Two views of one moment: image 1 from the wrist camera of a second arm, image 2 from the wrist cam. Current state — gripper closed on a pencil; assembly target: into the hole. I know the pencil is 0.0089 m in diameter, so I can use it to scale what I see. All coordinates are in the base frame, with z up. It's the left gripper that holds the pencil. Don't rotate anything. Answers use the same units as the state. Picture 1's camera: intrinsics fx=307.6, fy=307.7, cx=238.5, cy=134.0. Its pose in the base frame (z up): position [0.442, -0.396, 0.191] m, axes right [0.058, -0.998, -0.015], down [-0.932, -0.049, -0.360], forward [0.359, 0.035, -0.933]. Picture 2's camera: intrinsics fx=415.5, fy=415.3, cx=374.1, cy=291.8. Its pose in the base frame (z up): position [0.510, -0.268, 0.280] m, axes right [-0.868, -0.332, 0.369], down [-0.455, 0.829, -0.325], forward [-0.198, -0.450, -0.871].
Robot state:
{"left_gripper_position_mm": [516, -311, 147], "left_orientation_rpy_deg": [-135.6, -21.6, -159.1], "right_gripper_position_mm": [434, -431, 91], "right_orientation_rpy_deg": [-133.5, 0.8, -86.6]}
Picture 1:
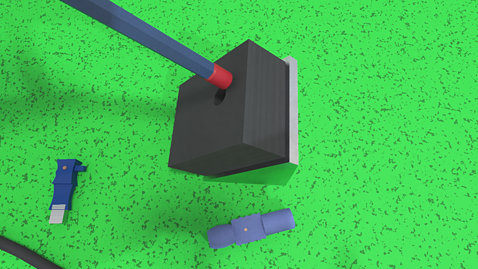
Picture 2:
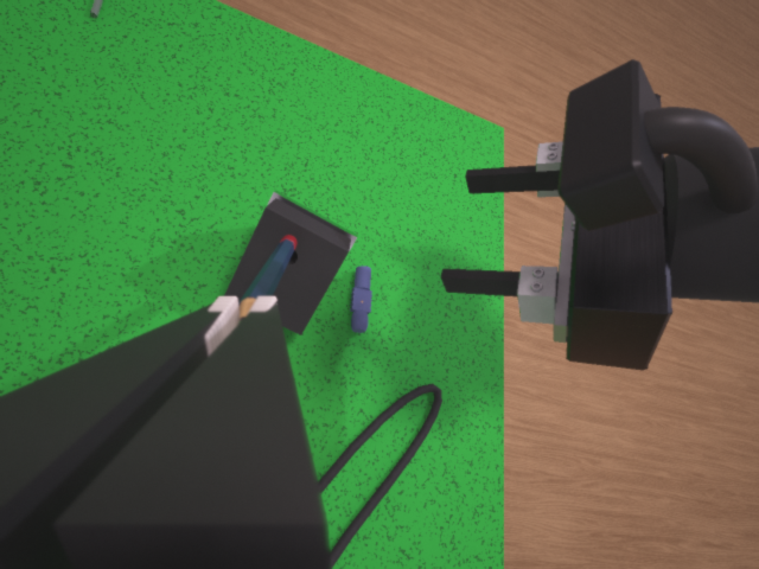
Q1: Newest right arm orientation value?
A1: [-133.5, 0.8, -86.6]

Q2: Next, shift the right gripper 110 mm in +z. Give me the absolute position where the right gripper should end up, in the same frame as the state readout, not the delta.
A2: [434, -431, 201]
